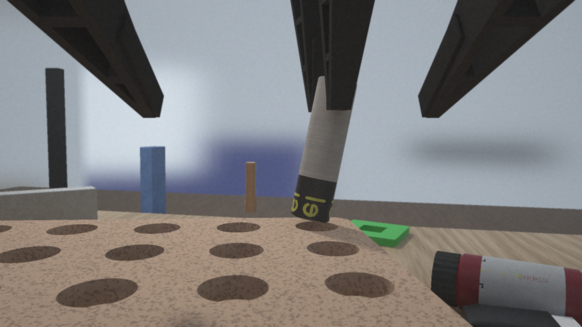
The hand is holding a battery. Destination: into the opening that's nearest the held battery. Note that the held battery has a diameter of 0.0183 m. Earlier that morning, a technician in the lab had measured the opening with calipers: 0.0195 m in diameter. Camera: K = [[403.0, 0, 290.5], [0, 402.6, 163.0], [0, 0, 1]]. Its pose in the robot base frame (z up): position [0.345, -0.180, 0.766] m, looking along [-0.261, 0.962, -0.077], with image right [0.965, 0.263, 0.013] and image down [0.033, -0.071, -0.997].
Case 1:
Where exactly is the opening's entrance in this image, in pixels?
[316, 226]
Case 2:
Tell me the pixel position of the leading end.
[309, 217]
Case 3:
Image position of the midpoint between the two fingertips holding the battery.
[328, 111]
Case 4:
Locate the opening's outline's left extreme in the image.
[295, 225]
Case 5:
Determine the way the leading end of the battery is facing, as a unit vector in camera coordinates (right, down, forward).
[-0.20, 0.98, 0.02]
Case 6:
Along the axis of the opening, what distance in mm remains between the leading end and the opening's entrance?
2.9 mm
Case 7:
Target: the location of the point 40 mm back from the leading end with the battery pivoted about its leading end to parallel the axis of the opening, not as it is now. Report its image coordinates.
[311, 132]
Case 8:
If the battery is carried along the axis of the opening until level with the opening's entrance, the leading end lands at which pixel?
[309, 224]
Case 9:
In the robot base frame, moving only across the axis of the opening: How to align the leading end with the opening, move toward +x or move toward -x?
+x
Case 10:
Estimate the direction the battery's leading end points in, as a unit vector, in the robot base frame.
[-0.17, -0.10, -0.98]
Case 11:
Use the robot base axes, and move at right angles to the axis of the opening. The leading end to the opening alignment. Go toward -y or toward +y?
-y
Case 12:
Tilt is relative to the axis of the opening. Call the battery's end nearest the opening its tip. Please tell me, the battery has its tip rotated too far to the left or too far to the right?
Too far to the left.
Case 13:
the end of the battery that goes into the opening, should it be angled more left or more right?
right
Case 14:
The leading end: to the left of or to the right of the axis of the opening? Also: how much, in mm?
Left, 3.3 mm
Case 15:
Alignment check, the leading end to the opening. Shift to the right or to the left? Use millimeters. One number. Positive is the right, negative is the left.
3.3
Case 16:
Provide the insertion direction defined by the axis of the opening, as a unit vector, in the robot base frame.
[0.00, 0.00, -1.00]
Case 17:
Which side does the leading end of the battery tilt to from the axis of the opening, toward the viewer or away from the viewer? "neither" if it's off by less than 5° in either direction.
neither
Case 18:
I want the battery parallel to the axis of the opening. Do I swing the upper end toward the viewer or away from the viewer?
Toward
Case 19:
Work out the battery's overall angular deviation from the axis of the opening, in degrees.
11°
